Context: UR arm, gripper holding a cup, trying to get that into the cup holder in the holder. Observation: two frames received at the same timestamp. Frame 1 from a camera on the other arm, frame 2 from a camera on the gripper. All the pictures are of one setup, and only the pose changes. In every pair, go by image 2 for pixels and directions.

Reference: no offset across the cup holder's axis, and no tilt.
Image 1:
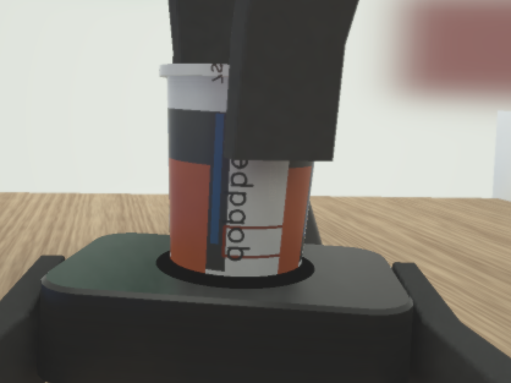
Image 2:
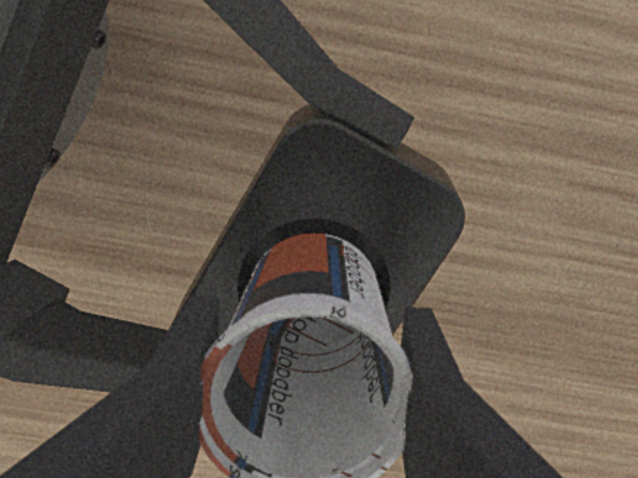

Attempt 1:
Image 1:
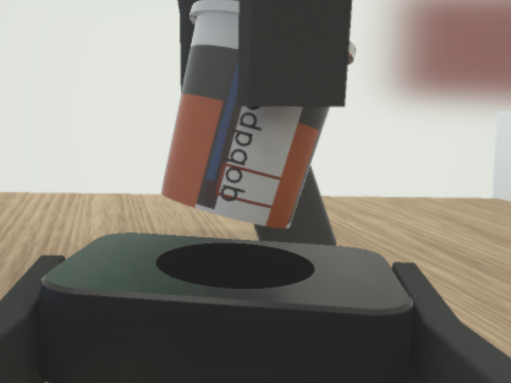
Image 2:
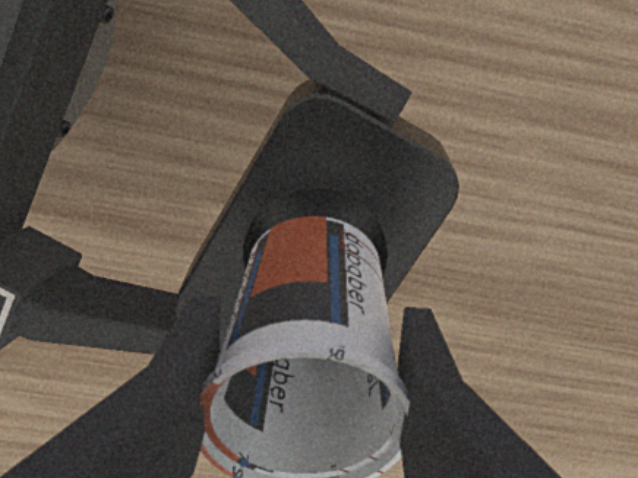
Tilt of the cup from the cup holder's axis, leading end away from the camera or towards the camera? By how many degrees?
Towards, 13°
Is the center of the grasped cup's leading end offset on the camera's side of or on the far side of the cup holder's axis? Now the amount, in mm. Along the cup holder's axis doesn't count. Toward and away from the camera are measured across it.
Camera's side, 2.8 mm
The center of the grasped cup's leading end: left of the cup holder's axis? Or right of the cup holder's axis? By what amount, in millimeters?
Right, 0.1 mm
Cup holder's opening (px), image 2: (315, 255)

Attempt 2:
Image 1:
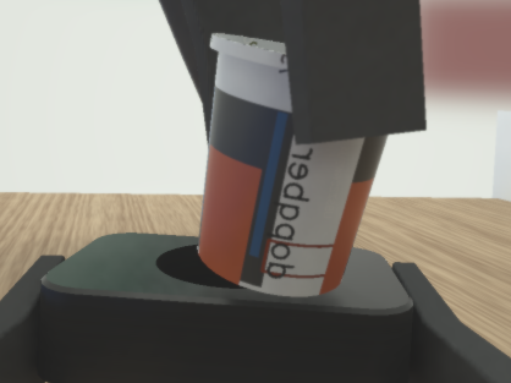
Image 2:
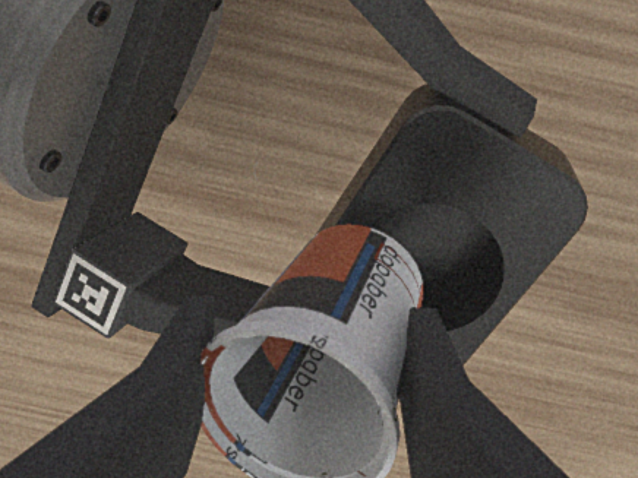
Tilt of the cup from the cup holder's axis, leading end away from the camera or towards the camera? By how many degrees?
Towards, 3°
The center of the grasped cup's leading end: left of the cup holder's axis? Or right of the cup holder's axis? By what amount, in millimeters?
Left, 13.5 mm
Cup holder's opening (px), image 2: (427, 271)

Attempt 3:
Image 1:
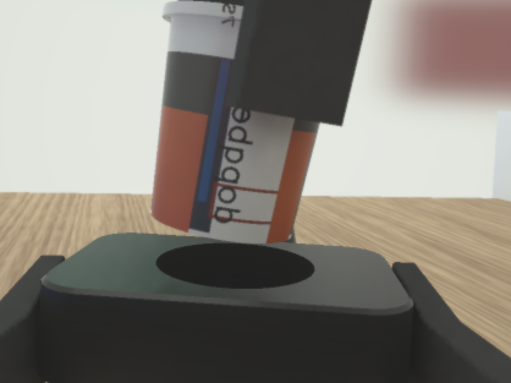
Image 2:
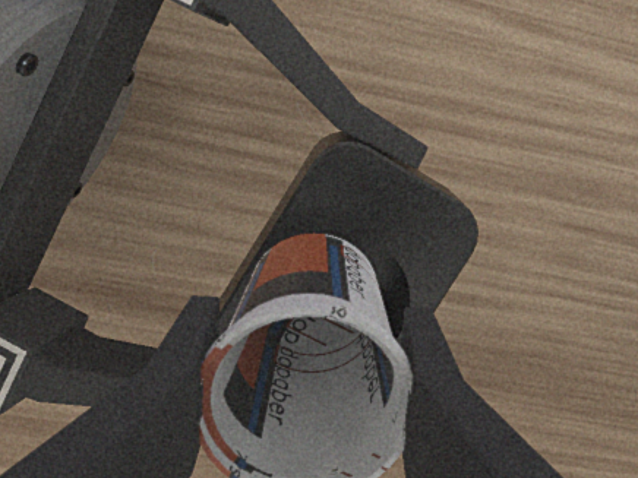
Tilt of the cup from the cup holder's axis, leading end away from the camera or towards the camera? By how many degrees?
Towards, 6°
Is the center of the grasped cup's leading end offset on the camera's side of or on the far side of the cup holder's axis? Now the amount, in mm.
Camera's side, 6.9 mm
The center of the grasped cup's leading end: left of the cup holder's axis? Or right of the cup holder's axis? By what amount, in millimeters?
Left, 5.1 mm
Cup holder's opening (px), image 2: (339, 302)

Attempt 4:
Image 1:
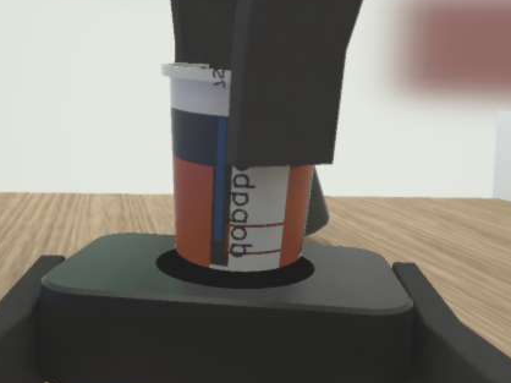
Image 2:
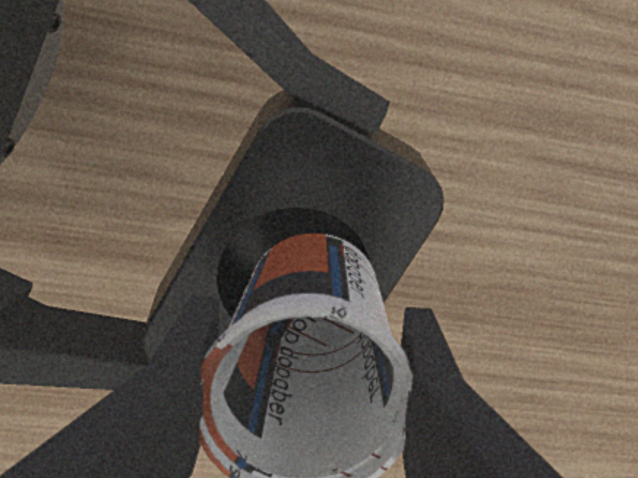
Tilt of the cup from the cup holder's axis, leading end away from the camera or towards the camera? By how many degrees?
Away, 3°
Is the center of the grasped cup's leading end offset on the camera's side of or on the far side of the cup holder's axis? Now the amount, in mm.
Far side, 2.6 mm
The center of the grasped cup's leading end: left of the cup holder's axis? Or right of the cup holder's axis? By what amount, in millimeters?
Right, 3.6 mm
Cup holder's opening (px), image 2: (295, 278)
